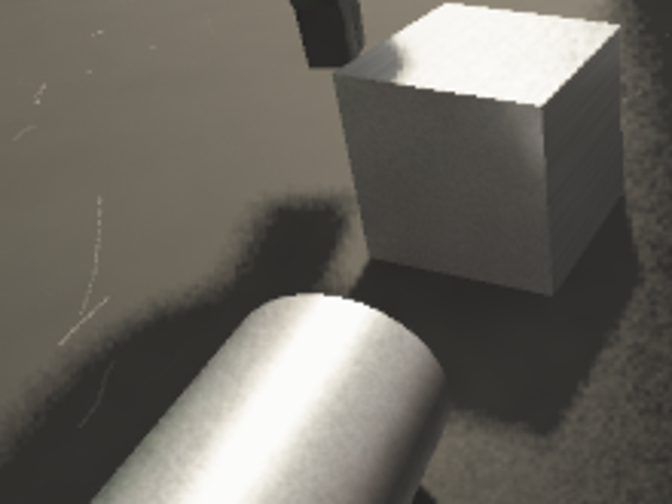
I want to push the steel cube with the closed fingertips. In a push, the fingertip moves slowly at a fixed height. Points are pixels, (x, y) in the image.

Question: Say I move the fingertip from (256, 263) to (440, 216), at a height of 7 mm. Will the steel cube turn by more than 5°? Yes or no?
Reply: No
